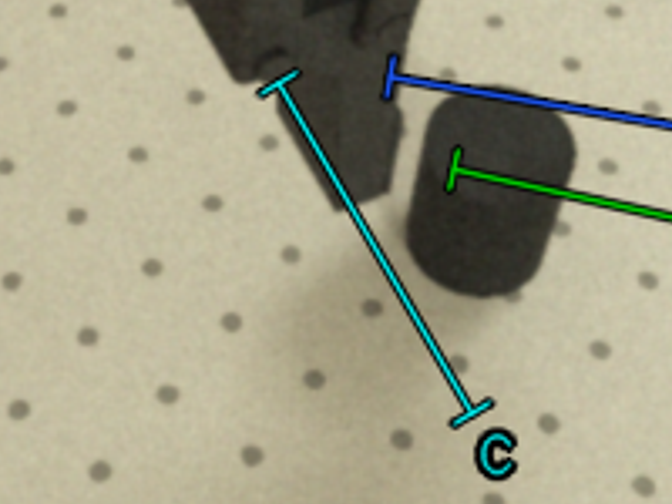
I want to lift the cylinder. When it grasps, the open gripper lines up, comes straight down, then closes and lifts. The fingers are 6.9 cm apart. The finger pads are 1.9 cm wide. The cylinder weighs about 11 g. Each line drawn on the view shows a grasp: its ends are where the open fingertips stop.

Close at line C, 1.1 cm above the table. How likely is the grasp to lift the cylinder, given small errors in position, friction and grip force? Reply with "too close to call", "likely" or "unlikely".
unlikely
